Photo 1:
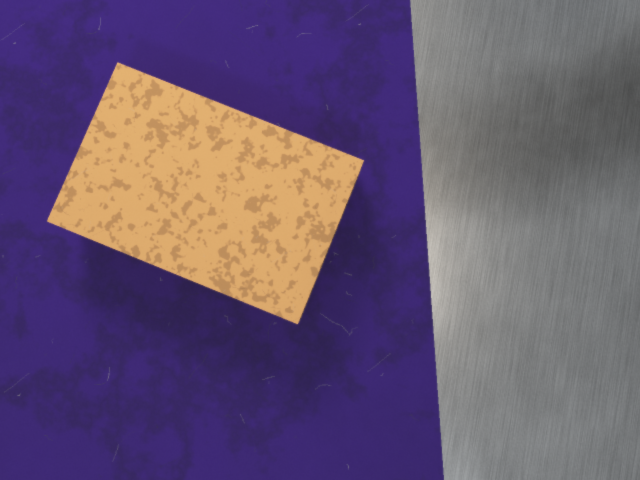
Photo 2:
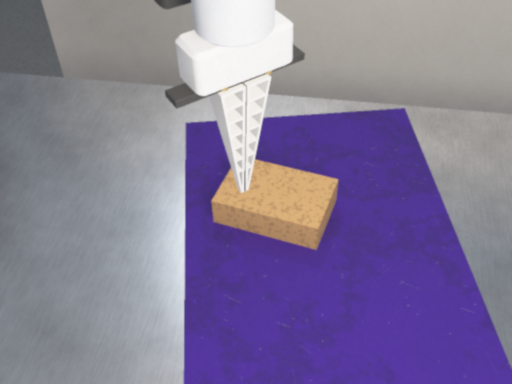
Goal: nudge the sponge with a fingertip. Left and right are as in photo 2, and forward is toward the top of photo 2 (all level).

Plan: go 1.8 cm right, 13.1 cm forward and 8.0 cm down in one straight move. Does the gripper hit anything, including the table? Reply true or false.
false
